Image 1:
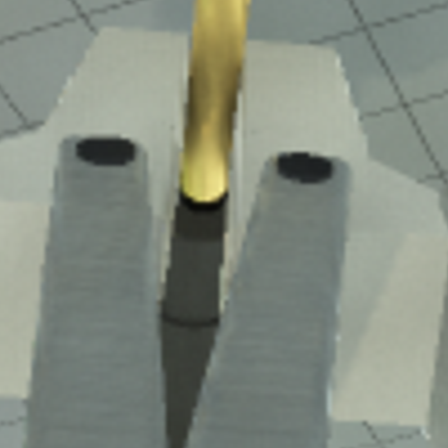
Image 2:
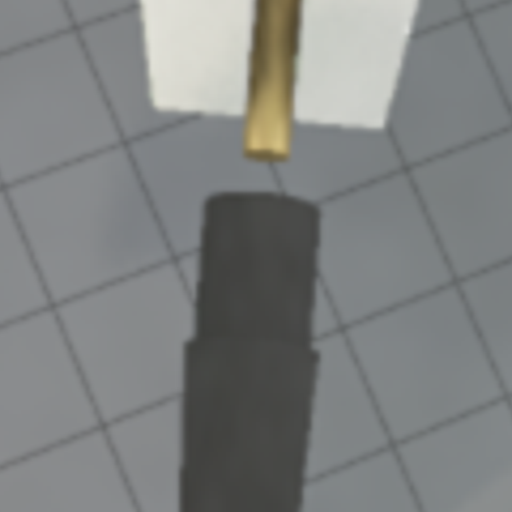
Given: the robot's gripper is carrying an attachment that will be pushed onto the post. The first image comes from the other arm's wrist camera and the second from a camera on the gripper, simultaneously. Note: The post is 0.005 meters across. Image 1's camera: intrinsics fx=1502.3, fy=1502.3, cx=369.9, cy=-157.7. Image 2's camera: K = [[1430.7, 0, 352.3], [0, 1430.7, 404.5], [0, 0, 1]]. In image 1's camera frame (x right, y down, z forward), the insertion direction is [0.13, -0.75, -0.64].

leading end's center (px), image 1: (203, 192)
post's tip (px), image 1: (203, 181)
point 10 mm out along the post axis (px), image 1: (198, 236)
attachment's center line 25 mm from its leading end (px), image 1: (191, 317)
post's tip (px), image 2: (266, 156)
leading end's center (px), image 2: (262, 205)
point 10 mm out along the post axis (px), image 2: (258, 249)
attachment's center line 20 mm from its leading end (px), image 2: (248, 391)
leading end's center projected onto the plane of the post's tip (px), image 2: (266, 161)
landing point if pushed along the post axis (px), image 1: (206, 165)
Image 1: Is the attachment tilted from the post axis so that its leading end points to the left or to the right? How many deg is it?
0 degrees
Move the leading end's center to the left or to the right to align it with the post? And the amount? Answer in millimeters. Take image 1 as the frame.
0.1 mm left
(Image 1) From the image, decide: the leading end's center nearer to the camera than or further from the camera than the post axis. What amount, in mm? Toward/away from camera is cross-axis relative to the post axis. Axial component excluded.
2.1 mm further
